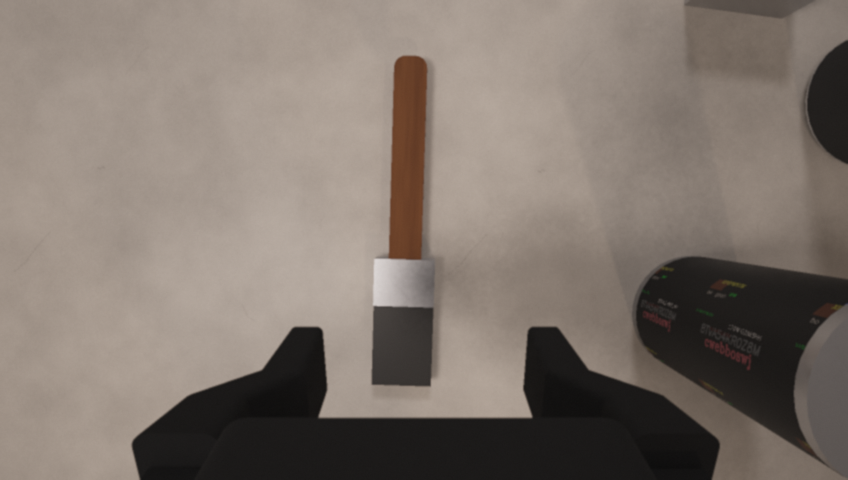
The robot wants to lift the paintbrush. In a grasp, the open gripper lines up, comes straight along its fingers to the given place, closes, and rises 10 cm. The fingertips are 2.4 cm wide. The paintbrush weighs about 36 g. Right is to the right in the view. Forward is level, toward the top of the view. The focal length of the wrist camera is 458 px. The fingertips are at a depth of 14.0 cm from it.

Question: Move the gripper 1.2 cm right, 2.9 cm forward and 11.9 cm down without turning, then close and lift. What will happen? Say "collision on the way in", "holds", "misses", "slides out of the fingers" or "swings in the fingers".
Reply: collision on the way in

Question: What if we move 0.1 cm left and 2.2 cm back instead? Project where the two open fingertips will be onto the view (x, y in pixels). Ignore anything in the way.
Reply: (324, 431) and (522, 431)

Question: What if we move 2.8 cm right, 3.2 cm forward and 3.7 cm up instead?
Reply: (411, 274) and (688, 274)

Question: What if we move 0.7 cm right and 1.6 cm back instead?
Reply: (348, 413) and (546, 413)

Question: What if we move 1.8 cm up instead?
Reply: (311, 382) and (539, 382)

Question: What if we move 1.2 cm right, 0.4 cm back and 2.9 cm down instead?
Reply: (376, 347) and (542, 347)

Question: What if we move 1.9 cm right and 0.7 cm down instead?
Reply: (388, 354) and (578, 354)

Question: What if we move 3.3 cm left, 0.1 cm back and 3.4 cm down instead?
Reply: (257, 334) and (418, 334)
